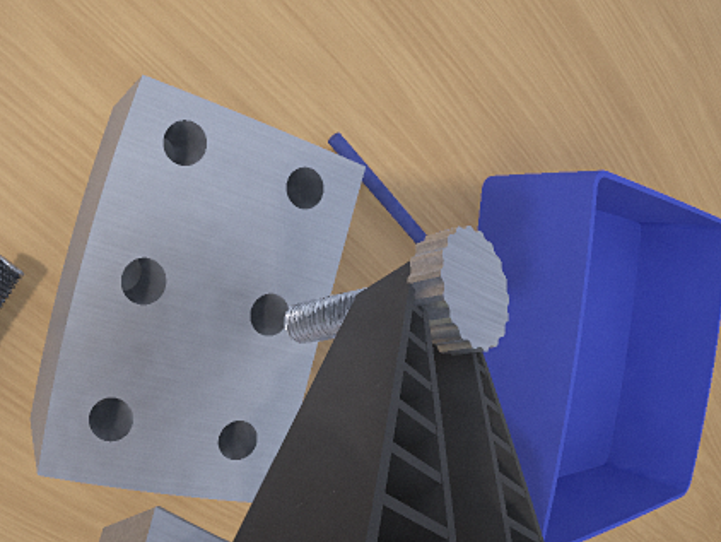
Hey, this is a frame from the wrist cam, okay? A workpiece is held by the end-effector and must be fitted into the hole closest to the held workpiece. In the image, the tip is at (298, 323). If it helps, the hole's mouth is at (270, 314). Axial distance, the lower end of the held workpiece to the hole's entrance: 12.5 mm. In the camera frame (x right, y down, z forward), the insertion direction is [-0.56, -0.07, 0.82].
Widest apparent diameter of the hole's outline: 43 px
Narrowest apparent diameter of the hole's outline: 39 px
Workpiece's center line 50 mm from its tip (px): (475, 288)
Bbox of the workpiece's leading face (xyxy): [283, 304, 313, 343]
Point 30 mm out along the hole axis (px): (327, 334)
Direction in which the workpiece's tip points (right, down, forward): [-0.74, 0.19, 0.64]
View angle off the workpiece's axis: 42°
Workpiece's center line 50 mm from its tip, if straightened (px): (430, 367)
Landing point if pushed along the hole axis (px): (277, 316)
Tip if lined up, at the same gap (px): (291, 322)
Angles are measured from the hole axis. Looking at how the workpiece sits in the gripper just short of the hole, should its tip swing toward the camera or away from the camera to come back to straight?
Its tip should swing 9° away from the camera.
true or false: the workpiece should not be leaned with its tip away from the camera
false
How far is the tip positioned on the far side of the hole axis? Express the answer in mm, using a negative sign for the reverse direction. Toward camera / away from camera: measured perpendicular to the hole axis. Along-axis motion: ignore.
+2.1
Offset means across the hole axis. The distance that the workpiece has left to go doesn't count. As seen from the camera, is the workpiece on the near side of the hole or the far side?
far
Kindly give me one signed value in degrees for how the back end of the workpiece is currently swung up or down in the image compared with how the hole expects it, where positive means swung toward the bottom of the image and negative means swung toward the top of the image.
-20°
